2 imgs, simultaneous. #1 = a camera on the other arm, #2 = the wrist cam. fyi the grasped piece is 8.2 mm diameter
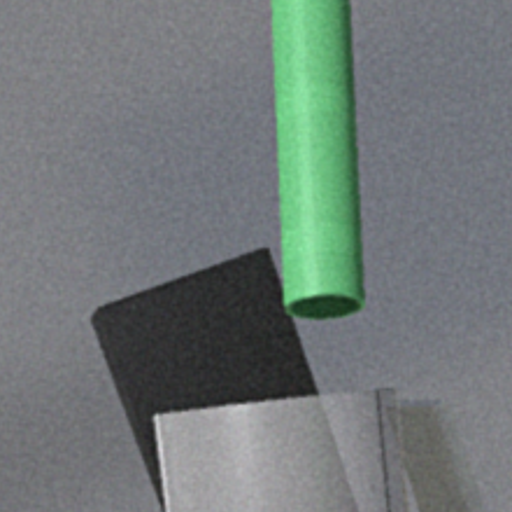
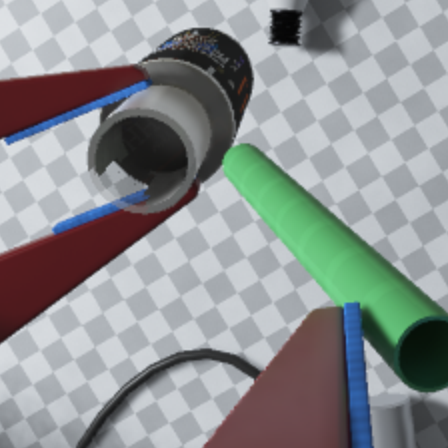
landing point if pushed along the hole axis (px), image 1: (334, 397)
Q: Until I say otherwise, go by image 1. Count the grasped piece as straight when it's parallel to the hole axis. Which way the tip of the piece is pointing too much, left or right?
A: It points too much to the left.
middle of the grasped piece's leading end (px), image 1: (325, 307)
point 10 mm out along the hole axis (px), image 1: (262, 284)
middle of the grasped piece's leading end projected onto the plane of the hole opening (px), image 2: (247, 154)
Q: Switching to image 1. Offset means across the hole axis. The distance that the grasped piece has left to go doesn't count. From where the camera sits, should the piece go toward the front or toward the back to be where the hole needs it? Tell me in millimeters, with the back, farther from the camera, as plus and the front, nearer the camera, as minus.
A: -19.9 mm
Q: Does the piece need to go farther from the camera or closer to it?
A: Closer to the camera, by 19.9 mm.
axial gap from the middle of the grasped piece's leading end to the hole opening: 0.91 cm
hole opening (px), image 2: (141, 161)
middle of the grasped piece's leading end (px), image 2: (244, 164)
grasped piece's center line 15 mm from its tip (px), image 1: (318, 163)
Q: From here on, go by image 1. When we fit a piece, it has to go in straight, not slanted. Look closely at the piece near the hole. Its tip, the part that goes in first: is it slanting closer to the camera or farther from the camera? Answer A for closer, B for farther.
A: A
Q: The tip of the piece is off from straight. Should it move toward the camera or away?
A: away
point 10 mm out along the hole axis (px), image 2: (133, 172)
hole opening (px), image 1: (275, 402)
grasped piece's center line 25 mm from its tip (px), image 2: (271, 192)
